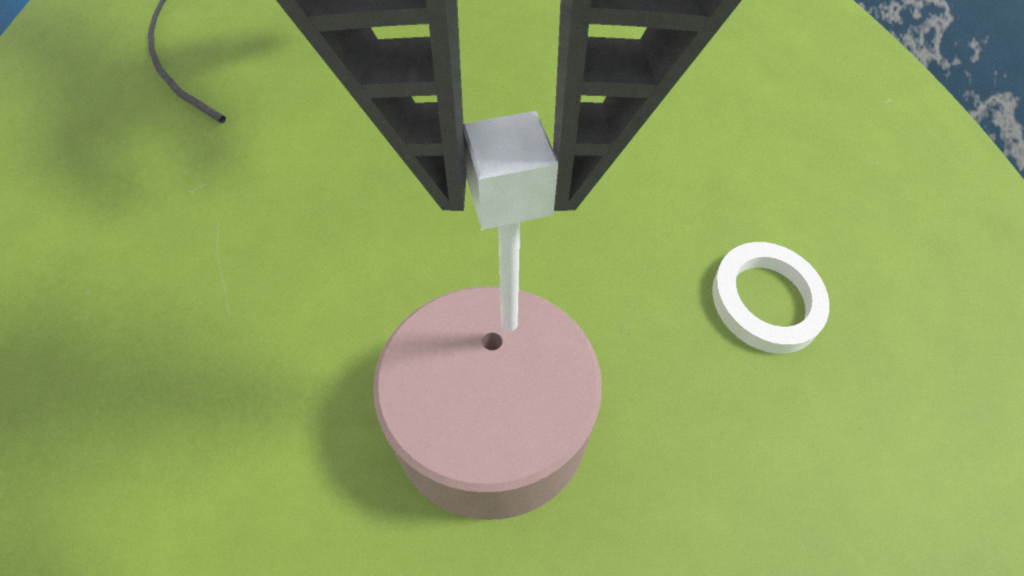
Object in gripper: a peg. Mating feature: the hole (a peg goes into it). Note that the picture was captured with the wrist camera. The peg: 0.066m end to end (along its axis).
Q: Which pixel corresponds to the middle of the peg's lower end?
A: [509, 324]
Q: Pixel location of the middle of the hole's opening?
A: [492, 341]
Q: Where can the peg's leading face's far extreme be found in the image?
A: [509, 316]
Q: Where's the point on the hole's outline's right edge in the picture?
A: [502, 341]
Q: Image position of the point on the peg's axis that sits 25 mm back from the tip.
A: [509, 272]
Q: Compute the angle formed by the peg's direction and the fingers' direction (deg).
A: 6 degrees
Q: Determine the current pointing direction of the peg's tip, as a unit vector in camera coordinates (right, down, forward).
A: [0.00, 0.51, 0.86]
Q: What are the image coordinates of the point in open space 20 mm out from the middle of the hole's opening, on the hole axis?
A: [490, 300]
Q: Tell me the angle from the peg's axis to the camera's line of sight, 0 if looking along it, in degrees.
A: 28 degrees
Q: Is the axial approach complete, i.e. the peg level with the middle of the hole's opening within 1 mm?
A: No
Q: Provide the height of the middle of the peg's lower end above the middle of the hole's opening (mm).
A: 8.4 mm
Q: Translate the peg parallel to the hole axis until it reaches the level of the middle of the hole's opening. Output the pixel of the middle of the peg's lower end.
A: [509, 340]
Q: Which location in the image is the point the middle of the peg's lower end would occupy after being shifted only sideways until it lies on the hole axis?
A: [491, 325]
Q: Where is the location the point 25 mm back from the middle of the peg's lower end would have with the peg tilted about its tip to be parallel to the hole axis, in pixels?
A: [509, 266]
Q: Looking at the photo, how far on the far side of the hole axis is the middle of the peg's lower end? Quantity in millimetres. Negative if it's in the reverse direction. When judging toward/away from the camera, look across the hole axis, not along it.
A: 0.3
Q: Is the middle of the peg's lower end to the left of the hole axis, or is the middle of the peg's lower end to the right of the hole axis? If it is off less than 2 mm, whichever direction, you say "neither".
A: Right
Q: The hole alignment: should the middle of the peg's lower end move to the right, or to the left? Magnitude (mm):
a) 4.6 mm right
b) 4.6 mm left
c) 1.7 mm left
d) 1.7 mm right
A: b
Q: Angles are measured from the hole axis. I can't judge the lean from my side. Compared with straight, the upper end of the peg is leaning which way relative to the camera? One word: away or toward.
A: toward
